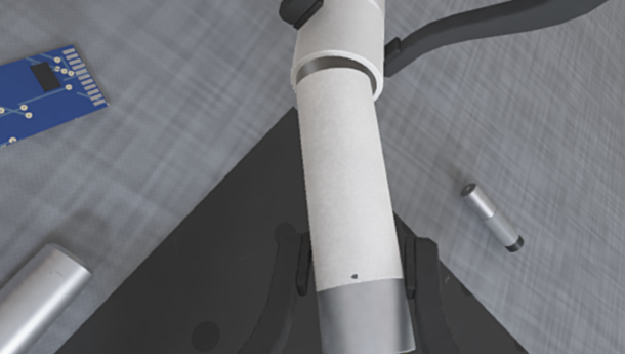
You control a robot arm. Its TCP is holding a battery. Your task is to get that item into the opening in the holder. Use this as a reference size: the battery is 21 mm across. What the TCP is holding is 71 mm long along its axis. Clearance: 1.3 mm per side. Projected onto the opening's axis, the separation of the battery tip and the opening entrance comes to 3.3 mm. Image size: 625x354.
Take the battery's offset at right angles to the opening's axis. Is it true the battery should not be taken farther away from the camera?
No

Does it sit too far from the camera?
No.

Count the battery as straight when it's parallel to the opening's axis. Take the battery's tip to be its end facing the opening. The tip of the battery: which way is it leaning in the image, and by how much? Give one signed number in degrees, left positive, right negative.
12°

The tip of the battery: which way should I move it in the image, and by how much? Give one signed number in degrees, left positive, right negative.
-12°

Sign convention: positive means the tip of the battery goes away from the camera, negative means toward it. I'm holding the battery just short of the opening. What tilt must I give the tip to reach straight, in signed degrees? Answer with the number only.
11
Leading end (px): (333, 86)
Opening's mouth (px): (336, 84)
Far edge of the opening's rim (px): (334, 109)
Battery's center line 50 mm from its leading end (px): (357, 267)
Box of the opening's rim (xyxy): [296, 55, 377, 109]
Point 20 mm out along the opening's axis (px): (331, 141)
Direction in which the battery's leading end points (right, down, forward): [-0.15, -0.91, 0.39]
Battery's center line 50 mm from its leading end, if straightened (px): (315, 257)
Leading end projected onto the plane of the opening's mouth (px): (334, 77)
